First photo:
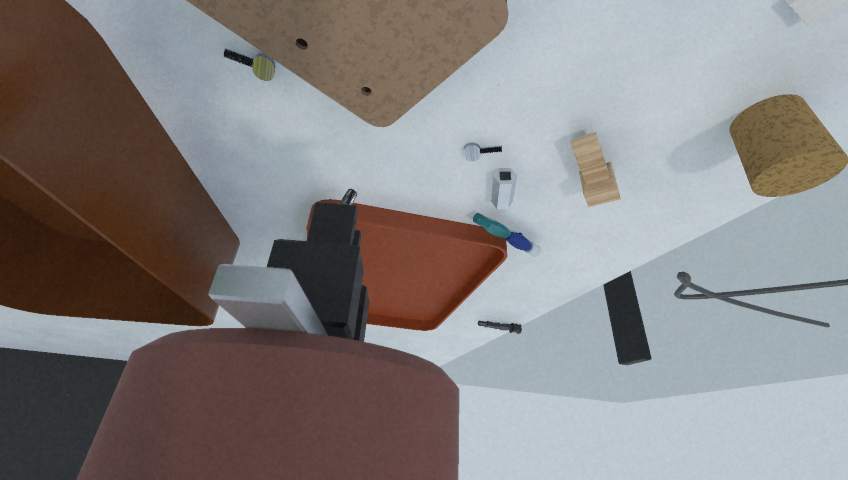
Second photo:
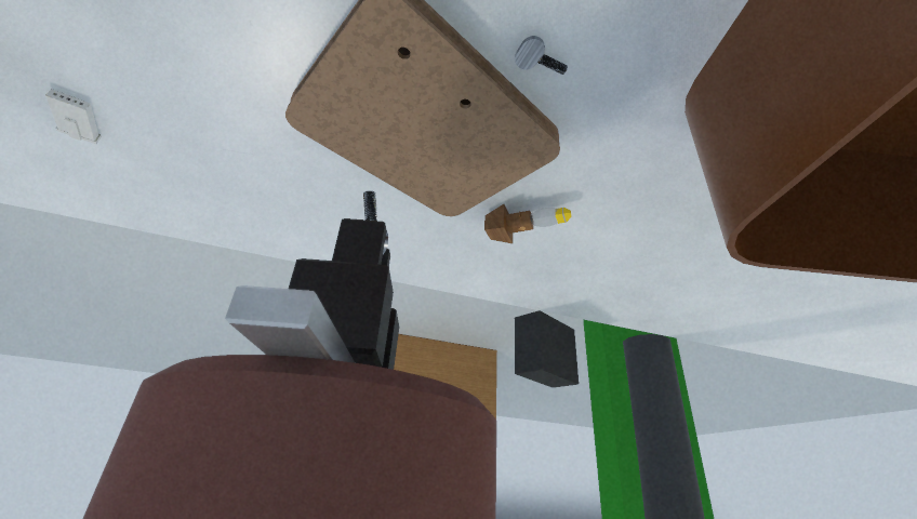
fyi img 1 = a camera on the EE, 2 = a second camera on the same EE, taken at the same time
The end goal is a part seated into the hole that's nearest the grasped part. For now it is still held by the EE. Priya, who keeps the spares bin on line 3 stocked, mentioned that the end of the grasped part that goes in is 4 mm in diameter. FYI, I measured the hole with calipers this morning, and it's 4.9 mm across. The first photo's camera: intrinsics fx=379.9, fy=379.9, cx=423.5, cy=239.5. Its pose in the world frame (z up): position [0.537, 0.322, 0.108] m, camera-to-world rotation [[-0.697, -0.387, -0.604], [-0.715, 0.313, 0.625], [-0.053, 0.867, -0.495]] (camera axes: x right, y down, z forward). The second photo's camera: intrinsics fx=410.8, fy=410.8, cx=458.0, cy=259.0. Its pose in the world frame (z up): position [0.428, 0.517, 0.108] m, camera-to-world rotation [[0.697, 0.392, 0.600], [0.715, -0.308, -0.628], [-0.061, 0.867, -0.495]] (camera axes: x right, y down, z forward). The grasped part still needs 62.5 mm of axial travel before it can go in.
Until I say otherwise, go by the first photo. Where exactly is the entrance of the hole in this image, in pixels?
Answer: (366, 91)
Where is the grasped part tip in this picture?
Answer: (352, 192)
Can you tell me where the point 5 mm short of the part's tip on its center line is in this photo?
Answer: (347, 201)
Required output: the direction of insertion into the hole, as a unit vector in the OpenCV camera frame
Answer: [0.05, -0.87, 0.50]
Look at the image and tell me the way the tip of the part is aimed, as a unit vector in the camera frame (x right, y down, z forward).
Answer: [0.23, -0.70, 0.68]
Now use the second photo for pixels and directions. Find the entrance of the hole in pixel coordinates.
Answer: (404, 53)
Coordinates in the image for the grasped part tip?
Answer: (369, 193)
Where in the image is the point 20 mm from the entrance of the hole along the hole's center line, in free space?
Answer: (396, 87)
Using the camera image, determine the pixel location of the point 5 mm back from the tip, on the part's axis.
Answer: (370, 207)
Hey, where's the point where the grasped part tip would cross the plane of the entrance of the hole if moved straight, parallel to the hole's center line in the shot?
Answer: (396, 68)
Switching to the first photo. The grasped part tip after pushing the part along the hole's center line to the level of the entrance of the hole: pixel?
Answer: (372, 79)
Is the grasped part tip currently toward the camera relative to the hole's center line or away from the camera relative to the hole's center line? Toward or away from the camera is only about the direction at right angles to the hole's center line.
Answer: toward
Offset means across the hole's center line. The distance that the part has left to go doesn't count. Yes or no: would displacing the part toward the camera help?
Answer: No
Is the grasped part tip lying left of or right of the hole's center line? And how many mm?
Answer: right, 2.0 mm
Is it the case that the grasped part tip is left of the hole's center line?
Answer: no
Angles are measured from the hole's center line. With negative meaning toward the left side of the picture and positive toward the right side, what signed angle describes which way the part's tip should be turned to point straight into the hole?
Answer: -14°
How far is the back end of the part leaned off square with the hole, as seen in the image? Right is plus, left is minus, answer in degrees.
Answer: -14°
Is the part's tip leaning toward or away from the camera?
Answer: It's leaning away from the camera.
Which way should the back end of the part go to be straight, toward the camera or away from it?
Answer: Away from the camera, by 11°.
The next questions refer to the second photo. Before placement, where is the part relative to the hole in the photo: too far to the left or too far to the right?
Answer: It's too far to the left.
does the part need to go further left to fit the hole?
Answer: no
